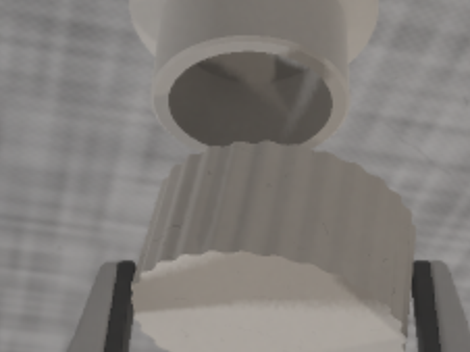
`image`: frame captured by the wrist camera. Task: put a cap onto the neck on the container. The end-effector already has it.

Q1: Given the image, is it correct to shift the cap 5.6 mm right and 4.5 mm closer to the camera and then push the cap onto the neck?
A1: No. That move goes the wrong way. Tilt the cap's tail end 9° right, pivoting on its leading end. Shift the cap 5.6 mm left and 4.5 mm closer to the camera. Then guide it straight on.
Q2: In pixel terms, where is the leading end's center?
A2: (286, 220)
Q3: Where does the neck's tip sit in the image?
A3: (250, 105)
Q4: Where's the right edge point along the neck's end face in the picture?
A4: (346, 107)
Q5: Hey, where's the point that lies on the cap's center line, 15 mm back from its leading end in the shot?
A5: (267, 317)
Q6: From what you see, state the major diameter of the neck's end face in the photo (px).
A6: 192 px
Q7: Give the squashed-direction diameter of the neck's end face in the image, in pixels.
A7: 119 px
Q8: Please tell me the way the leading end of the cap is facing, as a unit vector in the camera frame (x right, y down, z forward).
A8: [0.15, -0.70, 0.70]
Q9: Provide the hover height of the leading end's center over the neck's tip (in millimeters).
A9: 17.0 mm
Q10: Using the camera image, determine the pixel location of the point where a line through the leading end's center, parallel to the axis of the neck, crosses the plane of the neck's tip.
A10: (286, 124)
